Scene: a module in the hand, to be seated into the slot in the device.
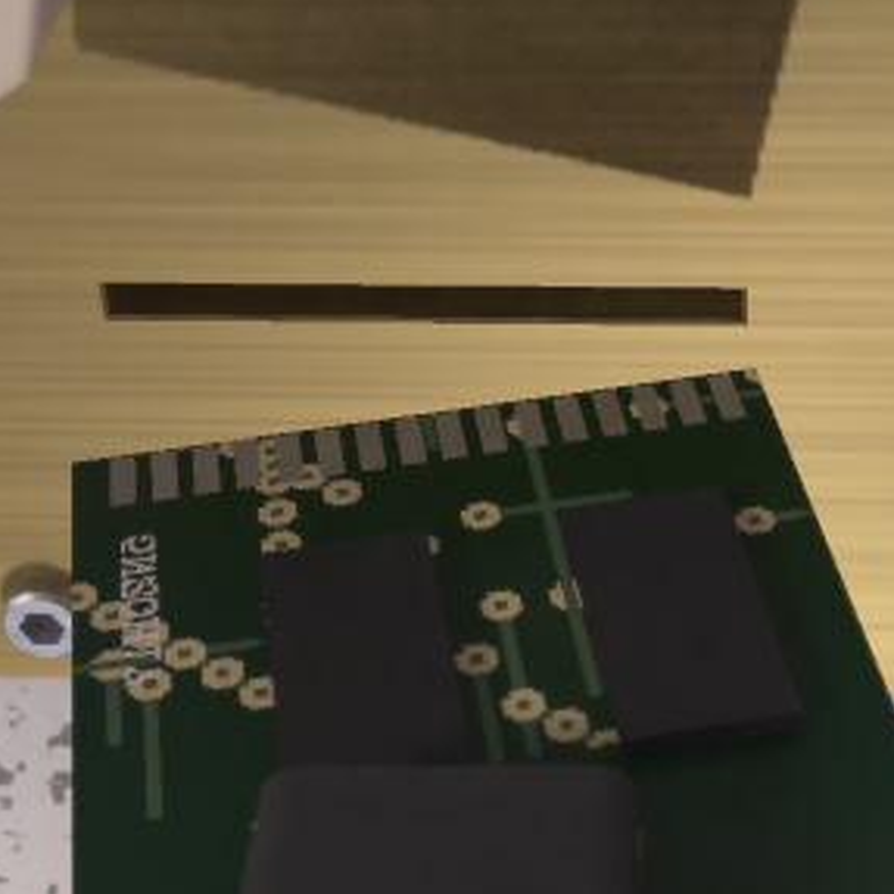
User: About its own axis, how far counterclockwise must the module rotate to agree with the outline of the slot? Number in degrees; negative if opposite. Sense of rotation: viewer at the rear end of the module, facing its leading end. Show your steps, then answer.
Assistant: Across its leading end, its midline runs from (74,472) to (754,377)
Matched to the slot, that would run from (74,472) to (754,377)
So it's rolled about 0°
=> 0
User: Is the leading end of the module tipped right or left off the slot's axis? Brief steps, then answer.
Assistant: Leading end at (421,424)
20 mm back along its center line: (479,707)
If it were straight, that would be at (366,710)
The difference has a component of 110.4 px right
At about 23.2 px/mm, that's 110.4 / 23.2 = 4.8 mm
Its rear end leans asin(4.8 / 20) = 14° that way, so its leading end points left
=> left
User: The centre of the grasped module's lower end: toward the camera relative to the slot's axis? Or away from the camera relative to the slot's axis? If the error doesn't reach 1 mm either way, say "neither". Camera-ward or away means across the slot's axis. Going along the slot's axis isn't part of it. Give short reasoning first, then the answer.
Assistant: Leading end at (421,424), slot at (421,304)
Gap along the axis ≈ 11.0 mm
Pushed straight in, it lands at (445,299)
Its miss has a component of 8.8 px toward the camera
Scale that way ≈ 14.98 px/mm
Offset = 8.8 / 14.98 = 0.6 mm
=> neither
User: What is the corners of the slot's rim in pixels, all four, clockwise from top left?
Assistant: (102,285), (742,291), (742,322), (107,316)
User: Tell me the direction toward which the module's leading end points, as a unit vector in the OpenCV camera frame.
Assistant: [-0.20, -0.53, 0.82]
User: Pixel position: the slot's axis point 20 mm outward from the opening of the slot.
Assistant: (371,546)
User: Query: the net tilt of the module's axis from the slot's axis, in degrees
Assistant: 14 degrees
